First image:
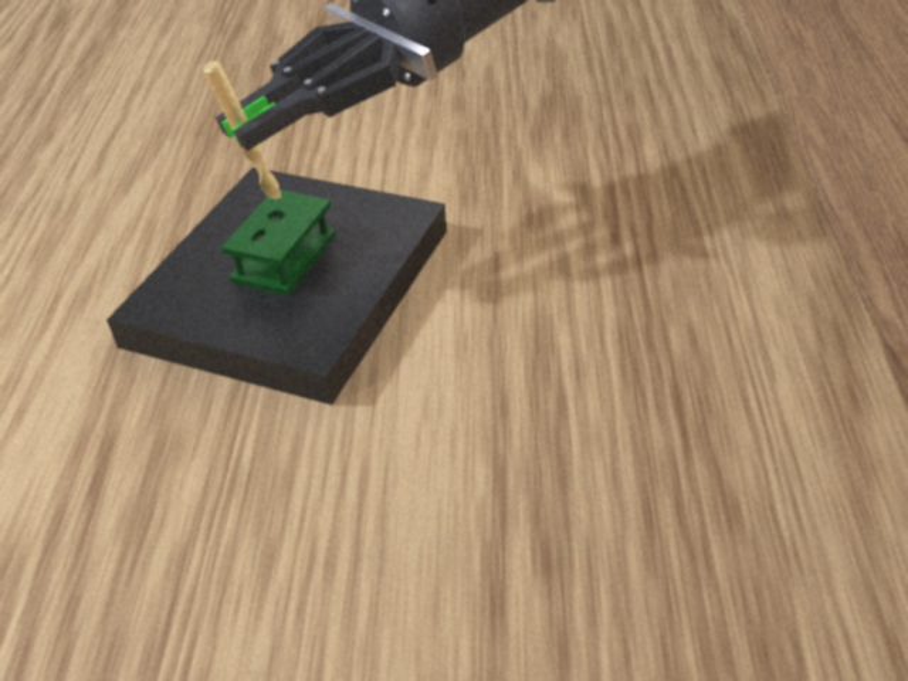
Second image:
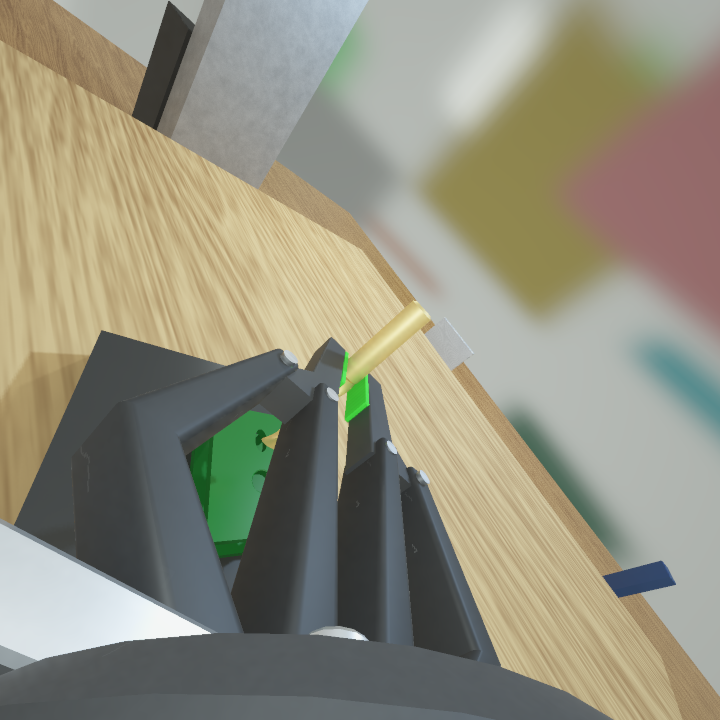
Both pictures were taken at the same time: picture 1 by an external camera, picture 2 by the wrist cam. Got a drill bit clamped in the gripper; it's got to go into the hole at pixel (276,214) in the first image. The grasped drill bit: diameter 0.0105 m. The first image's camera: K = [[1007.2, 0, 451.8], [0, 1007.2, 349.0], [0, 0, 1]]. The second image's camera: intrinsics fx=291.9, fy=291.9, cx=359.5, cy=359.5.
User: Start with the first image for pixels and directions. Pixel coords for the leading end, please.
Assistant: [274, 195]
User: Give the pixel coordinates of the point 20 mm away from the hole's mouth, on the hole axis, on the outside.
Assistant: [270, 188]
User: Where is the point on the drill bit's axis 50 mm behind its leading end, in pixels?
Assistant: [242, 130]
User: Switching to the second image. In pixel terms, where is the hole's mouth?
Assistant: [262, 480]
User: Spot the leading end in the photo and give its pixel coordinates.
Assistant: [270, 443]
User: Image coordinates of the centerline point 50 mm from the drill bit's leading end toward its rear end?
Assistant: [344, 378]
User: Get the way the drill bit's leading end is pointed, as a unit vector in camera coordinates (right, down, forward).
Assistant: [-0.72, 0.64, 0.26]
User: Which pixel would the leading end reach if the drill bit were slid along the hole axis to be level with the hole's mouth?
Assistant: [248, 464]
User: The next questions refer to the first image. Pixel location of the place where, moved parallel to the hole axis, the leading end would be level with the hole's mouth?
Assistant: [280, 224]
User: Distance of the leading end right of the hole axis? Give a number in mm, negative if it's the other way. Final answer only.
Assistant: 1
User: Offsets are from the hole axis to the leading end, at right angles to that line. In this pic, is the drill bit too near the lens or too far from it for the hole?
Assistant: Too near
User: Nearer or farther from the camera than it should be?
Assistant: nearer
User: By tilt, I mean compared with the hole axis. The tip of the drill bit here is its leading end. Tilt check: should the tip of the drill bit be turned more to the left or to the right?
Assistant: left
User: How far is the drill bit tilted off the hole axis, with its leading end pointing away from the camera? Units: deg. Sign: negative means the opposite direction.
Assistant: 1
